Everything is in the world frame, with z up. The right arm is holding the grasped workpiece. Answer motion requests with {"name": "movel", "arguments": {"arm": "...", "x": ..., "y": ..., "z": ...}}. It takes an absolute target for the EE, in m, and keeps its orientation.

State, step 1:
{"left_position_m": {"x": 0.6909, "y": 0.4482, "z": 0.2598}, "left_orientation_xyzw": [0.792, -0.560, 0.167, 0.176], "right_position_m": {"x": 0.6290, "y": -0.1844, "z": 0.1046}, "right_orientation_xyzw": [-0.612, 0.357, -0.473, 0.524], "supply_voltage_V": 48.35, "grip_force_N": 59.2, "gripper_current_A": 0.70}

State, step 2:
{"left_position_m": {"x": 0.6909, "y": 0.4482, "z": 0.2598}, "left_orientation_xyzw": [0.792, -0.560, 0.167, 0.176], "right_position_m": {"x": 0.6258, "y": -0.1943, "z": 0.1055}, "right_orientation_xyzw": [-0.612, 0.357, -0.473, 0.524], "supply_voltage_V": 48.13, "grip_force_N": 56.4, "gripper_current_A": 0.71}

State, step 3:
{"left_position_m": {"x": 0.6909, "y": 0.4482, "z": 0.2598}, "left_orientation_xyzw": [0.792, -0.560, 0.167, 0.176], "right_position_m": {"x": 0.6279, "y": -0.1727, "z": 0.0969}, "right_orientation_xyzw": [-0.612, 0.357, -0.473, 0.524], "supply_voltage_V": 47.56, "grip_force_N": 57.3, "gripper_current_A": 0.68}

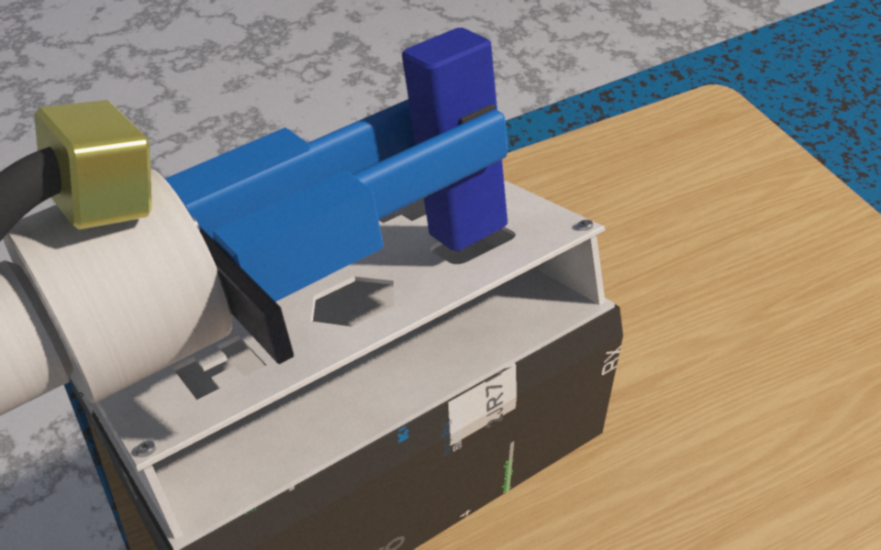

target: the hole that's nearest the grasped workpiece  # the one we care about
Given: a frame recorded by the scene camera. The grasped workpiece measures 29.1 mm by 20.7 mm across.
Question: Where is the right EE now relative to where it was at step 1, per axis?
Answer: {"x": -0.0011, "y": 0.0117, "z": -0.0077}

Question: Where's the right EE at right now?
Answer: {"x": 0.6279, "y": -0.1727, "z": 0.0969}
